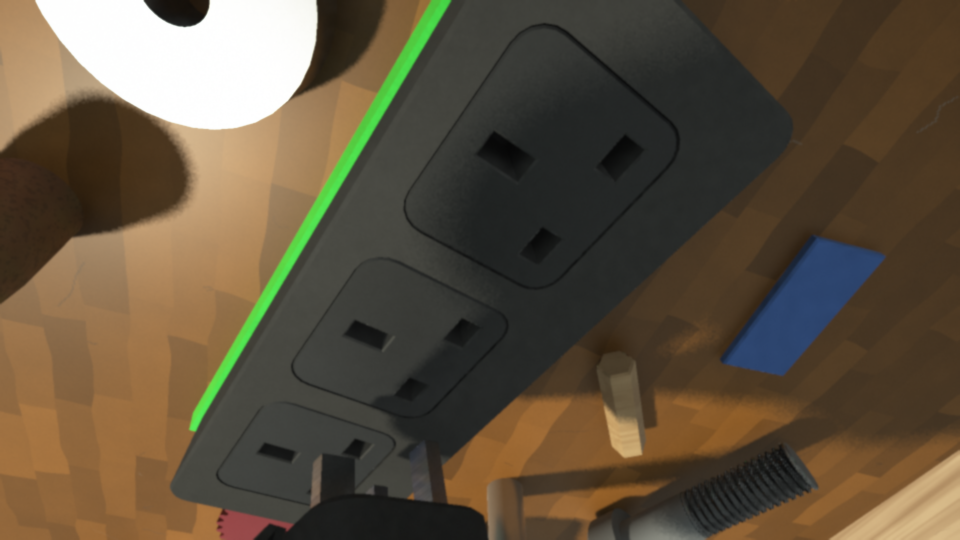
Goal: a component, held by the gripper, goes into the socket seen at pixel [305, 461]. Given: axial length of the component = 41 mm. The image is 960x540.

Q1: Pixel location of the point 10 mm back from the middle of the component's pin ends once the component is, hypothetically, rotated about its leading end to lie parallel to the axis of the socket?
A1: (358, 506)
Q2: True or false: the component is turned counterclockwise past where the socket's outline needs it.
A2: False
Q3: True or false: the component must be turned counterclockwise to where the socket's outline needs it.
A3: True
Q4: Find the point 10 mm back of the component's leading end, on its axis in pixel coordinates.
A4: (364, 507)
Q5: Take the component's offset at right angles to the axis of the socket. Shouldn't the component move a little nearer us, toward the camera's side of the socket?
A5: No
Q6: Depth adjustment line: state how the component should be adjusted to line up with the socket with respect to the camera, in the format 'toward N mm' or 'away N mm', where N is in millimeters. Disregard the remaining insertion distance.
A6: away 18 mm
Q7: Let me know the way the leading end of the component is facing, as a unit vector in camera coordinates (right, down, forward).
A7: [-0.22, -0.63, 0.74]
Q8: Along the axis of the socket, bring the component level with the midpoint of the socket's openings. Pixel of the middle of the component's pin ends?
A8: (368, 425)
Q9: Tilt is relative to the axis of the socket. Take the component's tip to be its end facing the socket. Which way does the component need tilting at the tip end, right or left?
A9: Right
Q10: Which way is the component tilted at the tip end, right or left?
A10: Left
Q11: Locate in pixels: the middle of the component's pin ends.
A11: (363, 463)
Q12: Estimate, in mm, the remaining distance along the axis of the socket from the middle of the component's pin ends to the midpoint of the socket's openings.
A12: 10 mm
